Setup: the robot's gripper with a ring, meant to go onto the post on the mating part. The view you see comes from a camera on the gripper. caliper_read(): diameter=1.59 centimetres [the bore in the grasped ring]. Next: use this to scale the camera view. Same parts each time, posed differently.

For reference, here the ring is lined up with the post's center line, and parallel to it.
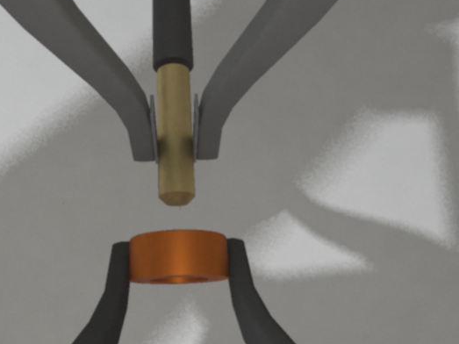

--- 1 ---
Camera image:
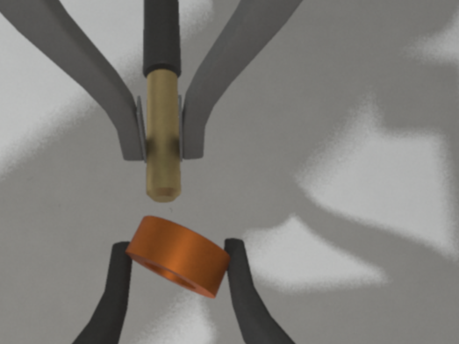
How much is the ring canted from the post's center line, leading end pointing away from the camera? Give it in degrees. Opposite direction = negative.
-1.1
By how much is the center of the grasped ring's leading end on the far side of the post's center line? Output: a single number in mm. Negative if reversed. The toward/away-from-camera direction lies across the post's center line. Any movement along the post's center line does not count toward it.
-6
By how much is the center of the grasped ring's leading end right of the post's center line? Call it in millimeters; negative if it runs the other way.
6

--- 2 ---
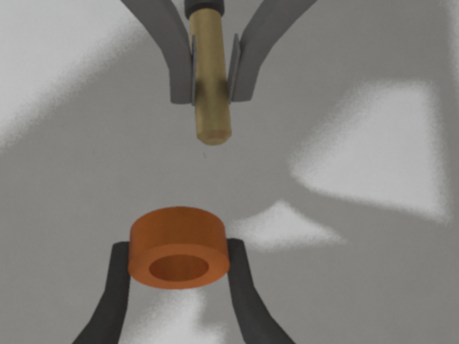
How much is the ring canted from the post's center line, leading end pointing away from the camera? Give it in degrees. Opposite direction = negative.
23.3
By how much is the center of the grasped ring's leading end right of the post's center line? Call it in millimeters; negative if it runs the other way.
-12

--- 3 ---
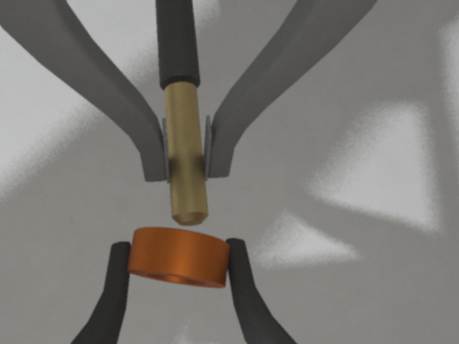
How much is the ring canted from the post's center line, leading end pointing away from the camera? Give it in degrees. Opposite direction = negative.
0.5
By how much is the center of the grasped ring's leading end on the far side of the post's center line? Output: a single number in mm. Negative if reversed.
-3
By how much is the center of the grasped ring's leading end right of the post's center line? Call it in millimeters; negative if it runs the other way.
-3
